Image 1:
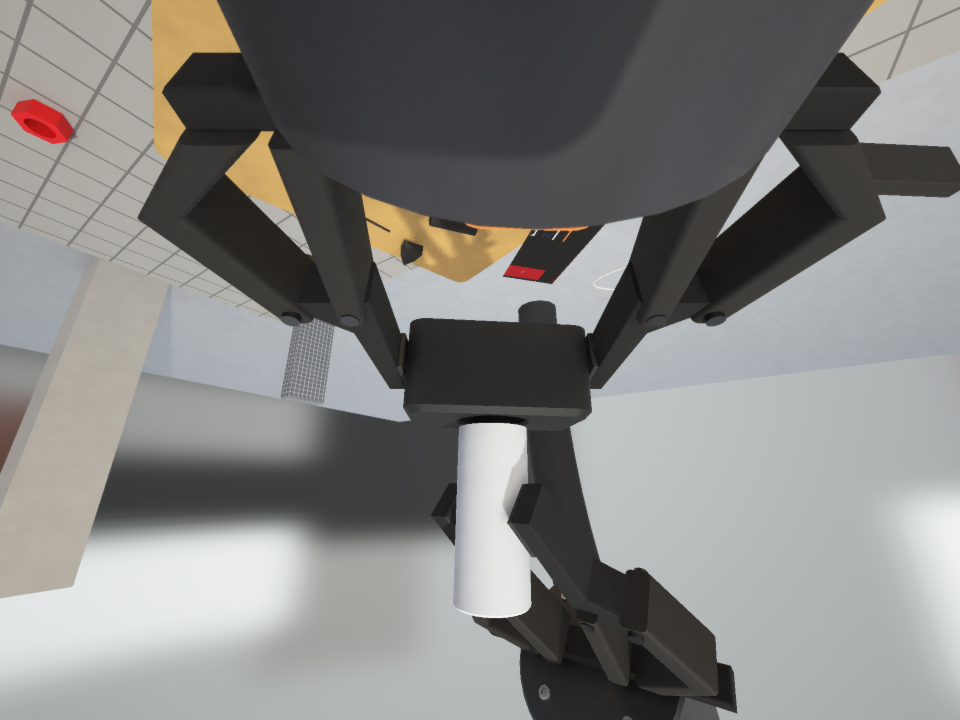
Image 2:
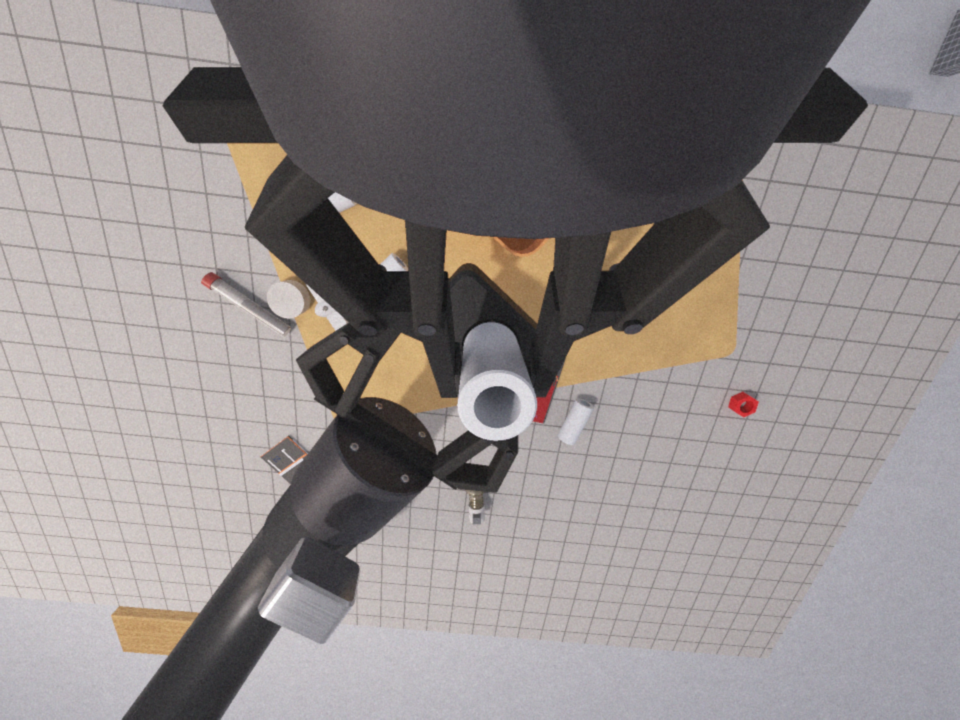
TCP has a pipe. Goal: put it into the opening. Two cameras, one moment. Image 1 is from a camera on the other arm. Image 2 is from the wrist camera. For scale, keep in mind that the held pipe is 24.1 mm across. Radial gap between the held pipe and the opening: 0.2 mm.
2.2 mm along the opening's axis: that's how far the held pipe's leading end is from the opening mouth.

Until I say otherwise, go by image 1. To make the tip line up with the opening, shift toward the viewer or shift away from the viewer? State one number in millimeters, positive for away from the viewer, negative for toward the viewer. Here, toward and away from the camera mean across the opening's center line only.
0.0
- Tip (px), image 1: (492, 428)
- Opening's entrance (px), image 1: (492, 422)
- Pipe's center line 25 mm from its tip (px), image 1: (492, 503)
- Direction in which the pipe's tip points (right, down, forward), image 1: [0.01, -0.94, 0.33]
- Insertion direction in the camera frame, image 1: [0.01, -0.94, 0.33]
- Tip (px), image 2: (490, 348)
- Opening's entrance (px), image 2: (490, 347)
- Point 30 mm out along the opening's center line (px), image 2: (493, 373)
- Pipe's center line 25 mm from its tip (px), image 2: (493, 370)
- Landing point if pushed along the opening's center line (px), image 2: (490, 347)
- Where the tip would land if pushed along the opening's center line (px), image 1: (492, 422)
